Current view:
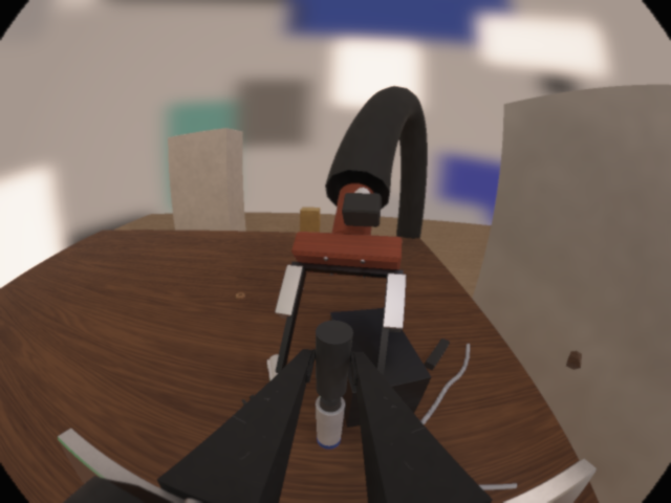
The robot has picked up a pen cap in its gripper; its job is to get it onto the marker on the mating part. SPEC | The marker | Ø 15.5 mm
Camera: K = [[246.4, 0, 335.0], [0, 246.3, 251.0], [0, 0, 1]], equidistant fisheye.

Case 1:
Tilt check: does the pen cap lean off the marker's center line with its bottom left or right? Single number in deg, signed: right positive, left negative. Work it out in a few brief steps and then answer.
Bottom at (331, 388)
30 mm back along its center line: (333, 356)
If it were straight, that would be at (332, 356)
The difference has a component of 0.5 px right
At about 1.87 px/mm, that's 0.5 / 1.87 = 0.3 mm
Its tail end leans asin(0.3 / 30) = 1° that way, so its bottom points left
Final answer: -1

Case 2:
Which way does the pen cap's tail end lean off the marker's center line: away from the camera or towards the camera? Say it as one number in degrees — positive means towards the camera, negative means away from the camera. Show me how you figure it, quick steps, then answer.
Bottom at (331, 388)
30 mm back along its center line: (333, 356)
If it were straight, that would be at (332, 356)
The difference has a component of 0.0 px towards the camera
At about 1.3 px/mm, that's 0.0 / 1.3 = 0.0 mm
Its tail end leans asin(0.0 / 30) = 0° that way
Final answer: 0

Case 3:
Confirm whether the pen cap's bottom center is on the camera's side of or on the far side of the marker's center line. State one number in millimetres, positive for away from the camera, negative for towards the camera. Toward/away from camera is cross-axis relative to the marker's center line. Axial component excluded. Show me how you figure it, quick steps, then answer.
Bottom at (331, 388), marker at (330, 393)
Gap along the axis ≈ 11.9 mm
Pushed straight on, it lands at (330, 398)
Its miss has a component of 5.0 px towards the camera
Scale that way ≈ 1.19 px/mm
Offset = 5.0 / 1.19 = 4.2 mm
Final answer: -4.2

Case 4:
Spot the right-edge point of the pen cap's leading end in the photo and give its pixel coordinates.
(346, 389)

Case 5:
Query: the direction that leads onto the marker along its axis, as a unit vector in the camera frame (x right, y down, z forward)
[-0.04, 0.93, 0.37]
